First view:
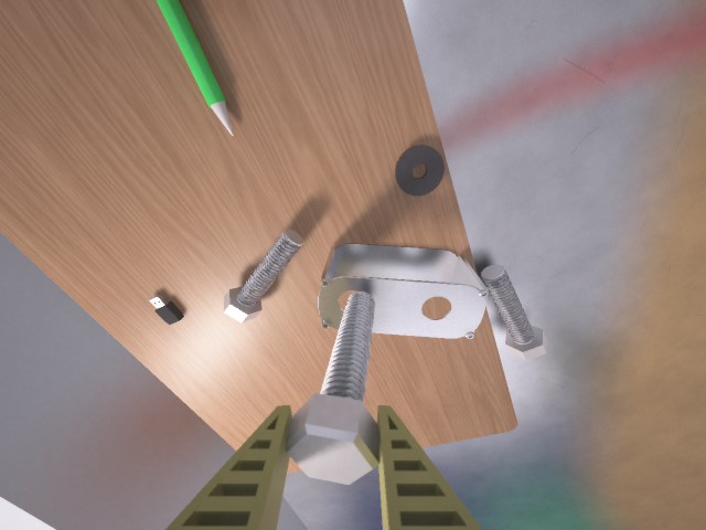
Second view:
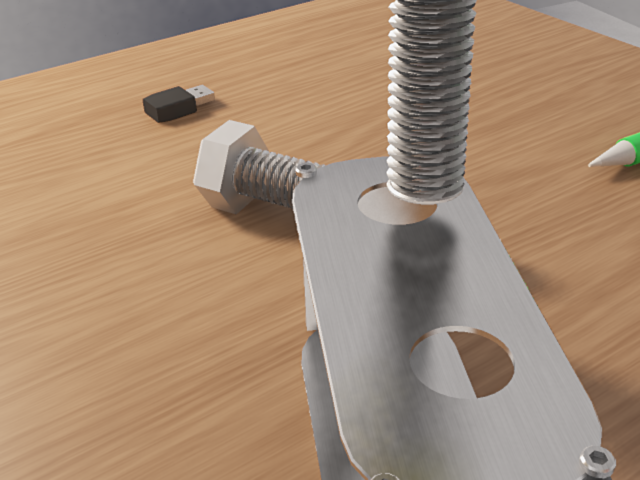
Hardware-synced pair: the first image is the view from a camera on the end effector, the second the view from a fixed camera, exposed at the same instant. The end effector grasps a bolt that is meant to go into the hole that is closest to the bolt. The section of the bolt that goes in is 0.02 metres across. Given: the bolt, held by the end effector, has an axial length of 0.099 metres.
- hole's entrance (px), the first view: (352, 302)
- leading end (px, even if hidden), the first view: (361, 303)
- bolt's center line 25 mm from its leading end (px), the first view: (356, 326)
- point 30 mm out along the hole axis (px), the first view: (349, 330)
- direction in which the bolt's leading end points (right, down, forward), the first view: [0.14, -0.43, 0.89]
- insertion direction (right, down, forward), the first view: [0.05, -0.45, 0.89]
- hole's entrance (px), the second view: (397, 202)
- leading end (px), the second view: (425, 188)
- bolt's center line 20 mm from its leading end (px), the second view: (428, 113)
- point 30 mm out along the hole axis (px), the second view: (400, 98)
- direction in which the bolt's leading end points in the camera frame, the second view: [0.03, 0.87, 0.50]
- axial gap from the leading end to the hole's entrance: 7.6 mm
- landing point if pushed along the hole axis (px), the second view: (423, 212)
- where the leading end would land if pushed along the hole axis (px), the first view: (361, 296)
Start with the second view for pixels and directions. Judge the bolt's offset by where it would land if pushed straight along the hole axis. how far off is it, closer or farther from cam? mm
closer, 4.7 mm
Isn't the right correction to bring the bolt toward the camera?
No
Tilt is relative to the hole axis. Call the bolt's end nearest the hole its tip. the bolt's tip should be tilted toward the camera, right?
no
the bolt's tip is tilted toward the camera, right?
yes
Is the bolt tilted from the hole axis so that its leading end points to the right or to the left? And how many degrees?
0.6 deg right
